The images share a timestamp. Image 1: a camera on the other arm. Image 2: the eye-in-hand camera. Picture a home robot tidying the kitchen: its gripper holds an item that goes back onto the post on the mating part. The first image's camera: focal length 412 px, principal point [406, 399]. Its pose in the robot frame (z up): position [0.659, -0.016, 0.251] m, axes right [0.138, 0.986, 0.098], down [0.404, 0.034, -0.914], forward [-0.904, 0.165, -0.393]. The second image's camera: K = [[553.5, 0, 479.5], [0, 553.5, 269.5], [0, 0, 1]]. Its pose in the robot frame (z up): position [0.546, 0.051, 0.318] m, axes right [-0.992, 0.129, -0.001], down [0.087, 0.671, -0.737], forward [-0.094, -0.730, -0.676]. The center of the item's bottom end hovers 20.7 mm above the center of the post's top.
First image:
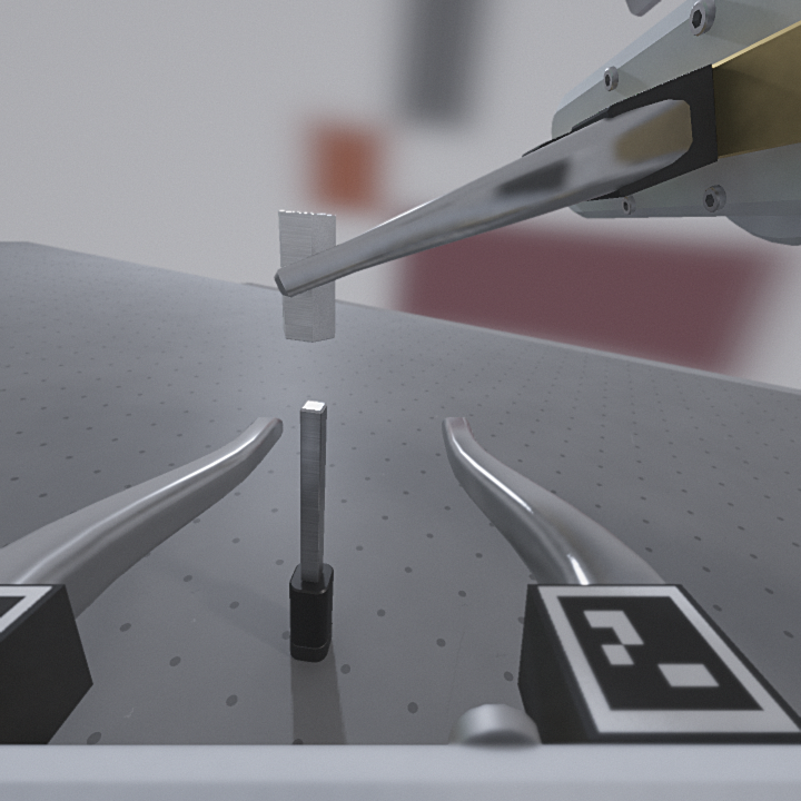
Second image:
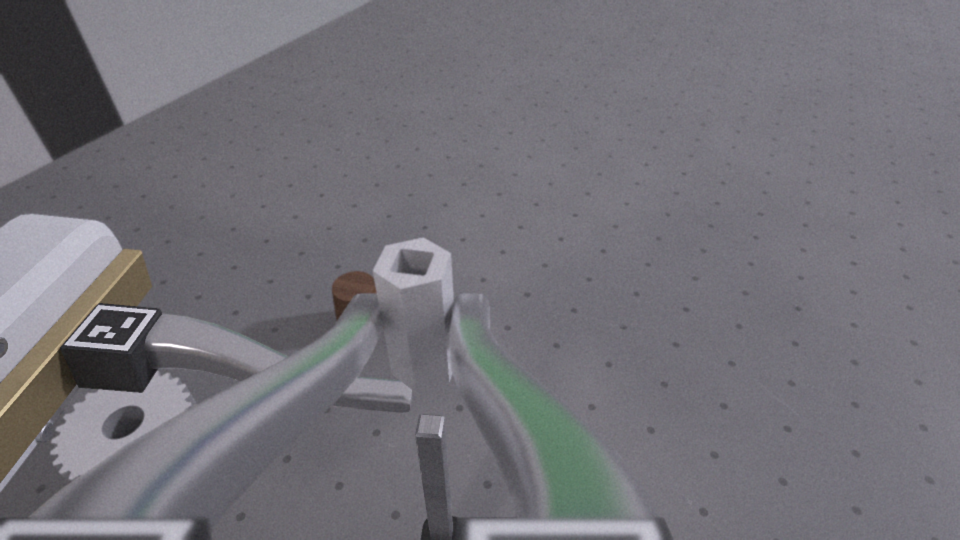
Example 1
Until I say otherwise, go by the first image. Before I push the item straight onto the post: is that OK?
Not yet. Roll the item 6 degrees anticlockwise, as seen from its upper end. Shift the item 1 mm to the right. Then push it straight on.
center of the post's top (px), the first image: [313, 405]
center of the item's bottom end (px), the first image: [309, 335]
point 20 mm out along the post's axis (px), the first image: [314, 338]
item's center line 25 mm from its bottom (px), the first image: [307, 235]
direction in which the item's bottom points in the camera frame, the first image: [-0.08, 0.91, 0.40]
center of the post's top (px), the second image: [429, 424]
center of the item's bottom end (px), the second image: [425, 366]
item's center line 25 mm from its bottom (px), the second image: [414, 281]
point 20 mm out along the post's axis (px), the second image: [424, 373]
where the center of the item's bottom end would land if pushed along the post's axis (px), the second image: [430, 418]
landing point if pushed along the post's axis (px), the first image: [308, 405]
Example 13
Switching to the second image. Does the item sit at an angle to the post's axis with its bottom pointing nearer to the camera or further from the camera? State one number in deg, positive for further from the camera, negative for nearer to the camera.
-1
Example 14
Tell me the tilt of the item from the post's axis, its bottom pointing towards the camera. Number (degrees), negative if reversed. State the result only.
1
